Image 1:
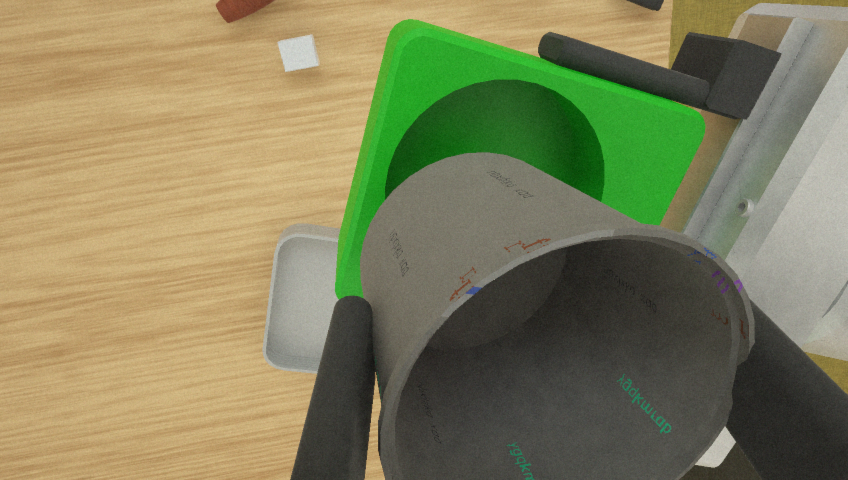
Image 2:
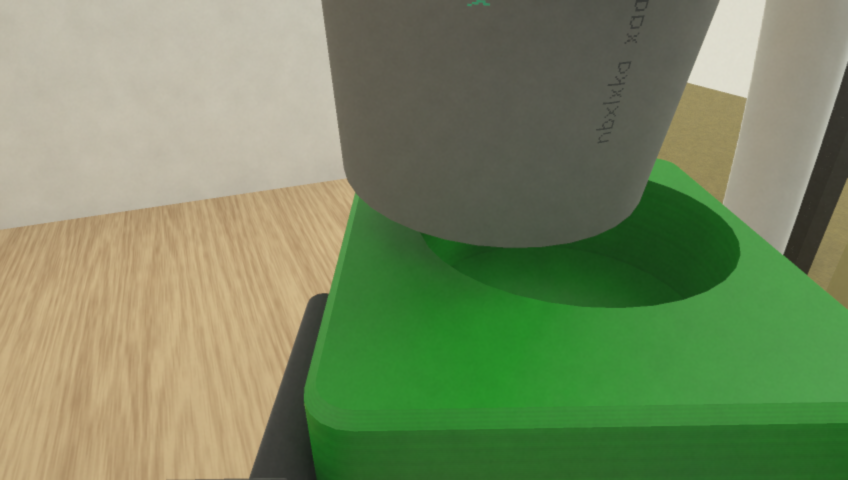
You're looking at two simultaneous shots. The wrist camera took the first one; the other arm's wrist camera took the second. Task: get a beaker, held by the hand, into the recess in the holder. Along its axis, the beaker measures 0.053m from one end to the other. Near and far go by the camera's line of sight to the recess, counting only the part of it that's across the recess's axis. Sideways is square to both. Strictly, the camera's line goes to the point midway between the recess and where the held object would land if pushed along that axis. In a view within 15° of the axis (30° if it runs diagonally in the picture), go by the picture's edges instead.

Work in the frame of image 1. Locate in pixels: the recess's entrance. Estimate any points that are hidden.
(496, 194)
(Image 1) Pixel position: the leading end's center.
(469, 259)
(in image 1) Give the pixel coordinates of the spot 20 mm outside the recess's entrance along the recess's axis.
(518, 227)
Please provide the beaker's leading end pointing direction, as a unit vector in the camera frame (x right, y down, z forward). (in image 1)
[-0.25, -0.42, 0.88]
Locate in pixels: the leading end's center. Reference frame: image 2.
(490, 160)
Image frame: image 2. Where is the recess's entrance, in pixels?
(569, 219)
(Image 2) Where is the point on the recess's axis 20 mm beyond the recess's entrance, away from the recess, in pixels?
(583, 109)
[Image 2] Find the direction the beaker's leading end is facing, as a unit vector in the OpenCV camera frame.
[-0.03, 0.81, 0.59]
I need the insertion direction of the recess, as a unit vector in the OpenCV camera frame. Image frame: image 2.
[0.01, 0.88, 0.48]
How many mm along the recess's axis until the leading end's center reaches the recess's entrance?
9.8 mm
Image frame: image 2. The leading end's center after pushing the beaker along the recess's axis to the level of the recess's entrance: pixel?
(488, 209)
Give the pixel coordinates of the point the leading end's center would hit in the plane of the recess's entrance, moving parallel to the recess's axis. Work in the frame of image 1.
(462, 241)
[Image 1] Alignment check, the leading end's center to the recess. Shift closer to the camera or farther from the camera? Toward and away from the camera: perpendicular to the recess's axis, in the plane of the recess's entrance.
Closer
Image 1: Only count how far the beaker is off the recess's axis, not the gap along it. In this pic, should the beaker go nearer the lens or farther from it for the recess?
Nearer
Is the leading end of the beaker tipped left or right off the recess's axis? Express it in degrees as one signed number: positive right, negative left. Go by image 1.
-7
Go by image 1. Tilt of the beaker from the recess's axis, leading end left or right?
Left
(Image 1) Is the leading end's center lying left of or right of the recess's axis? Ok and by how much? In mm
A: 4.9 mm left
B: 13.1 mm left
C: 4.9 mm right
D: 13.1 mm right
B
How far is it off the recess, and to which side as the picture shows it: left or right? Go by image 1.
13.1 mm to the left
